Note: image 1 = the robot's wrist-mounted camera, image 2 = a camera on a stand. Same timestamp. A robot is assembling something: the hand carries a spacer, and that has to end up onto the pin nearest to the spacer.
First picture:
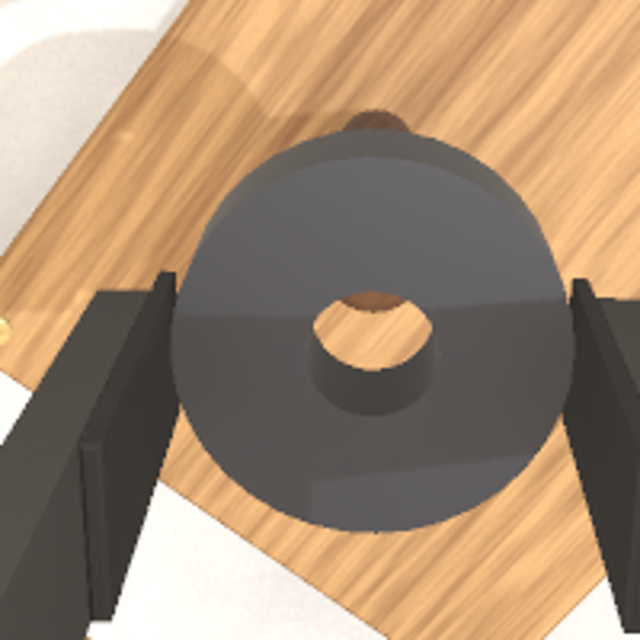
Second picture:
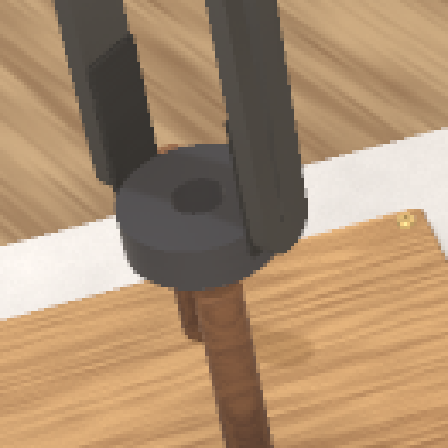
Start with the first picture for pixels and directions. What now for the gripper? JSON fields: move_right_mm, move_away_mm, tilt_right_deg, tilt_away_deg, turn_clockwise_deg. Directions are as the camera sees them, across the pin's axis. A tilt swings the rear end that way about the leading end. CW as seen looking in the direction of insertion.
{"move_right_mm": 0.0, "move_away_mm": 0.4, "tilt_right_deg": 0, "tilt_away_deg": 0, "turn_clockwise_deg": 0}
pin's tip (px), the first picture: (373, 268)
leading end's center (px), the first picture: (373, 312)
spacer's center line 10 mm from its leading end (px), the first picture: (372, 352)
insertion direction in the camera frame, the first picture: [0.01, -0.37, 0.93]
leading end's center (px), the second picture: (205, 235)
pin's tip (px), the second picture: (216, 285)
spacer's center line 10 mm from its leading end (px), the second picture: (198, 198)
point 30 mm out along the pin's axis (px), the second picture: (195, 175)
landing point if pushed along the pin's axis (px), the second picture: (215, 286)
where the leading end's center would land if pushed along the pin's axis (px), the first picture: (373, 264)
